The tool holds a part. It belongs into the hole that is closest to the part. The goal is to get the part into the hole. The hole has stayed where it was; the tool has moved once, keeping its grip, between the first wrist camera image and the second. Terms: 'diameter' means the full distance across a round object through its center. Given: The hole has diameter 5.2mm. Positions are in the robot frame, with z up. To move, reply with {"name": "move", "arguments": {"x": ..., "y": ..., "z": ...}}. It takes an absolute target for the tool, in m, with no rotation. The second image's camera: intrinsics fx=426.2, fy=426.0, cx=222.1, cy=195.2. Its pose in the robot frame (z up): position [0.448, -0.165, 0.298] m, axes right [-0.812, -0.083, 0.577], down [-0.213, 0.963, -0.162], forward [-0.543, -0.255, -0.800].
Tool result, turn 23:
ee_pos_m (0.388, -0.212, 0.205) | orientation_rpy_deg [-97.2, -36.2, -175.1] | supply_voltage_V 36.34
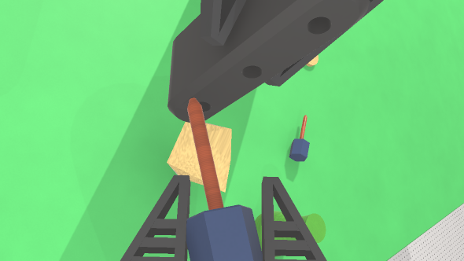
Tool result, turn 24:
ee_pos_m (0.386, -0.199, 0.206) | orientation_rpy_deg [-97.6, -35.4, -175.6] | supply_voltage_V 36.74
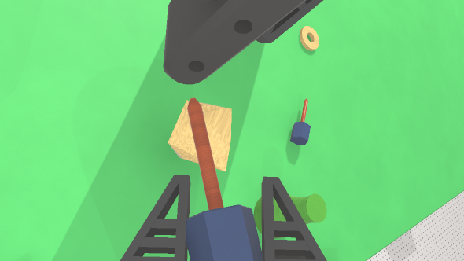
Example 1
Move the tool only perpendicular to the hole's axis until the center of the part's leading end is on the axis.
{"name": "move", "arguments": {"x": 0.383, "y": -0.199, "z": 0.201}}
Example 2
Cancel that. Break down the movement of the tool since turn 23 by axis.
(-0.002, 0.013, 0.001)
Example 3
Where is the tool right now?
(0.386, -0.199, 0.206)
